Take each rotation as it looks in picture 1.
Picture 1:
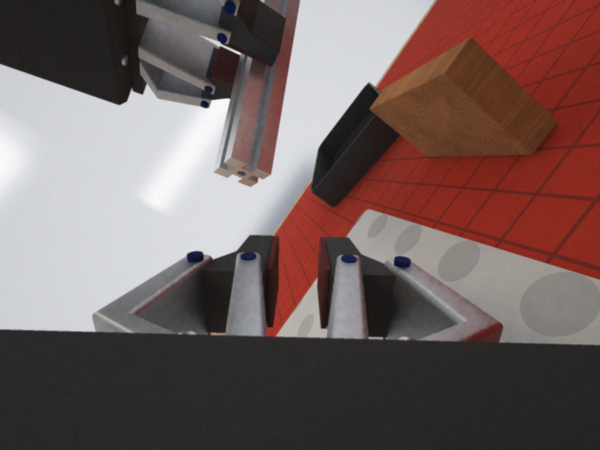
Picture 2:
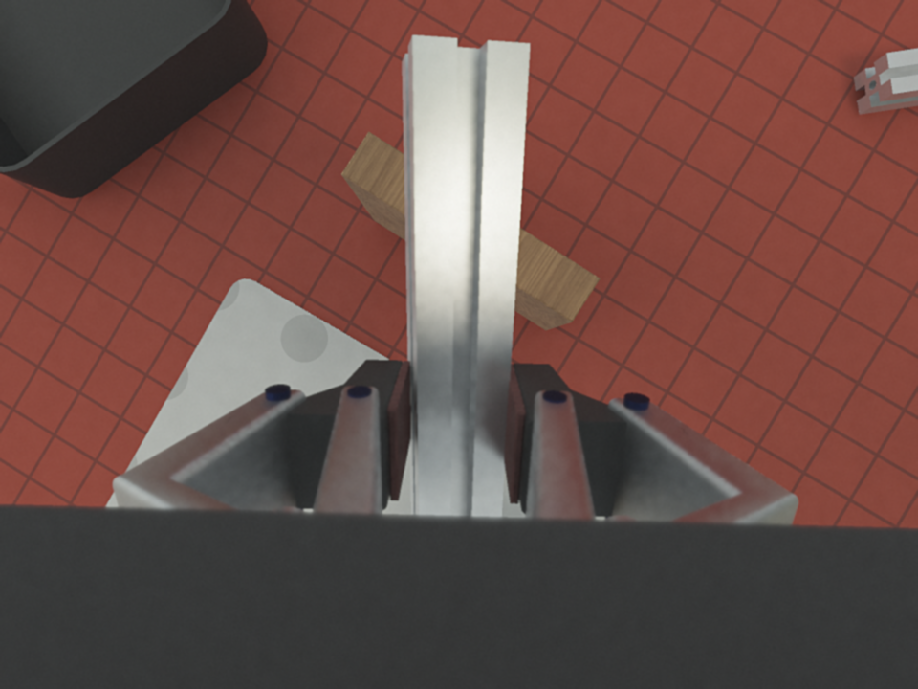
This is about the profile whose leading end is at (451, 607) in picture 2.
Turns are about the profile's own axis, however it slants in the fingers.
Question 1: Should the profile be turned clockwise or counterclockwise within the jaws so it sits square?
counterclockwise
